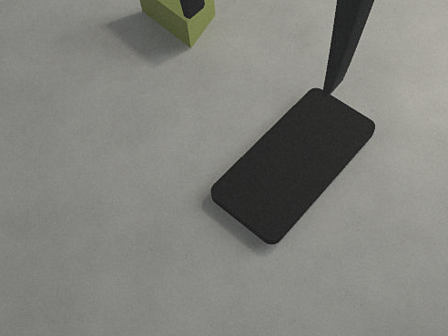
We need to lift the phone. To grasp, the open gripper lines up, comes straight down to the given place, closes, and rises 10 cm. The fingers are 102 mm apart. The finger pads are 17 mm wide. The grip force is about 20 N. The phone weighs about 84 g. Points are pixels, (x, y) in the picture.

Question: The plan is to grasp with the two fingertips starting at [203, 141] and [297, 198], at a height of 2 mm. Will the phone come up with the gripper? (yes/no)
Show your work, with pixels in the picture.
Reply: Way in: a finger hits the phone at [302, 189].
Answer: no
